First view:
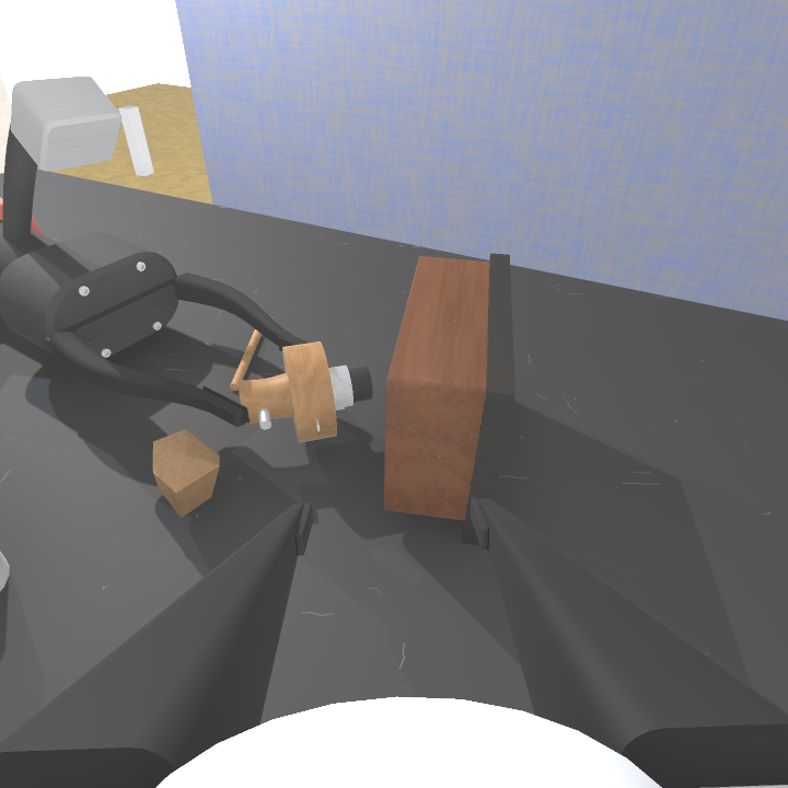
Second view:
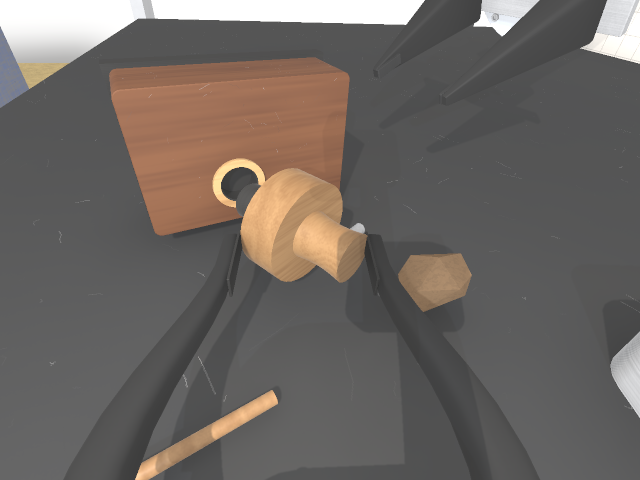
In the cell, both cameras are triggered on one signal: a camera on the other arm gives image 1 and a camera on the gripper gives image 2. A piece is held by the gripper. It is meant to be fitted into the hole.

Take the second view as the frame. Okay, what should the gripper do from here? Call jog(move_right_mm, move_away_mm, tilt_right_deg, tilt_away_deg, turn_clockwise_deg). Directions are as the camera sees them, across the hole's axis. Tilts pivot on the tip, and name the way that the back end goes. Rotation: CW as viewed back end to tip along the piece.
jog(0.0, 0.1, -22, -10, 0)
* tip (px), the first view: [368, 382]
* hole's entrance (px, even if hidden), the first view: [400, 385]
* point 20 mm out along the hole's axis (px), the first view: [358, 381]
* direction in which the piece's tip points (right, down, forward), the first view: [0.96, -0.17, 0.21]
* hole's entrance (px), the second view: [240, 184]
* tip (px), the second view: [249, 199]
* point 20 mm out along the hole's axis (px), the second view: [252, 205]
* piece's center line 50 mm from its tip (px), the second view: [335, 248]
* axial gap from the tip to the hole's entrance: 15 mm
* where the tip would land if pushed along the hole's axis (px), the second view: [240, 184]
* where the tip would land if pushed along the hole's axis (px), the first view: [400, 385]
